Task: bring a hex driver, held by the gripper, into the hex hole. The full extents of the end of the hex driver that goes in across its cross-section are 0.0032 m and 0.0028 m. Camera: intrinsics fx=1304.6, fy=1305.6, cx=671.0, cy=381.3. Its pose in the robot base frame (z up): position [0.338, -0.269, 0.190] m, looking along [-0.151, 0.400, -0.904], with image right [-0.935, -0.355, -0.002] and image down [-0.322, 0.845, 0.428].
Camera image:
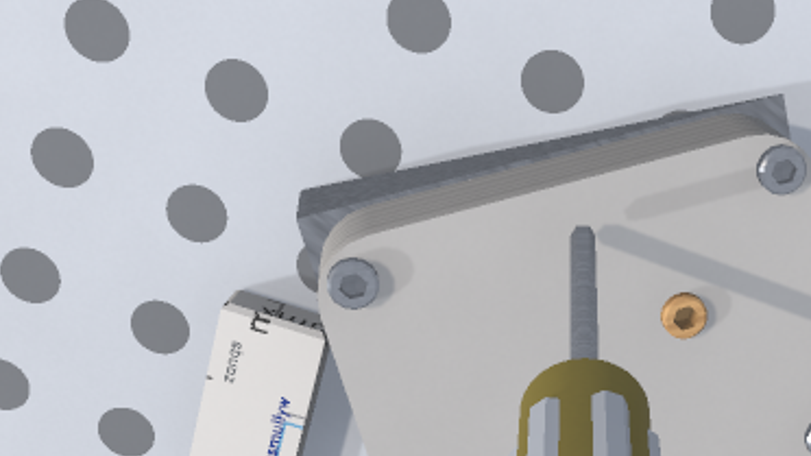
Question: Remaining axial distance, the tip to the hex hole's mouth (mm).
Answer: 1.5 mm
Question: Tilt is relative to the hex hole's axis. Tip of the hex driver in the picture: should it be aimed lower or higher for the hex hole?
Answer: lower
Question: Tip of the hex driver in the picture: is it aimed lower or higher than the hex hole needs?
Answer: higher
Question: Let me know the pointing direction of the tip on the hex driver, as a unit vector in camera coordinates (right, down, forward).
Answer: [-0.06, -0.52, 0.85]
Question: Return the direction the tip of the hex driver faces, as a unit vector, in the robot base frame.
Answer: [0.10, -0.07, -0.99]
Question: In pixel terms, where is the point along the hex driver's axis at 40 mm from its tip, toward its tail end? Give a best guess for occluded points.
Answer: [584, 392]
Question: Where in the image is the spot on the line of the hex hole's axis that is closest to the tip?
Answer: [688, 322]
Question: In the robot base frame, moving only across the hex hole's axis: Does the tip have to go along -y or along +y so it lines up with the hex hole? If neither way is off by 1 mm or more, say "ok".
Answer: +y
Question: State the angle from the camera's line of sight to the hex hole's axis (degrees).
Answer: 24°
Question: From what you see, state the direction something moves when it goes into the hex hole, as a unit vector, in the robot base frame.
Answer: [0.19, 0.12, -0.97]
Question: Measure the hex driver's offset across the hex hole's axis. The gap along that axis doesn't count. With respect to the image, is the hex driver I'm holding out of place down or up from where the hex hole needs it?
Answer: up
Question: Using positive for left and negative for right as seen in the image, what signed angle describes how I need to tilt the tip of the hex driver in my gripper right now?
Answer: 9°
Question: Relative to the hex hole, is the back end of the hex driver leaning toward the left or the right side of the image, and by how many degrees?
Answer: Toward the left side, 9 degrees
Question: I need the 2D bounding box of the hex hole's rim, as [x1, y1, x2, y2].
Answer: [673, 306, 698, 330]
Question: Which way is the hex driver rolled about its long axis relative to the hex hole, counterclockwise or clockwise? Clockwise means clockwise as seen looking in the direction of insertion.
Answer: Clockwise
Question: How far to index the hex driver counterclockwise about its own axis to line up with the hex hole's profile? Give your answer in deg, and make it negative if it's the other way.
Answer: 12
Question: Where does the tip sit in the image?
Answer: [582, 234]
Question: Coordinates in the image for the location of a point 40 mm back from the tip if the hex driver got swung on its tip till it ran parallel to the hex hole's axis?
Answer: [642, 339]
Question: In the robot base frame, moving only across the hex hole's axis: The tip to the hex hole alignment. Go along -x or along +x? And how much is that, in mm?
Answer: -x, 18.0 mm
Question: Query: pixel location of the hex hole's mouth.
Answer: [685, 318]
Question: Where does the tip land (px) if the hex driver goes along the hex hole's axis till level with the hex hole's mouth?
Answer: [581, 231]
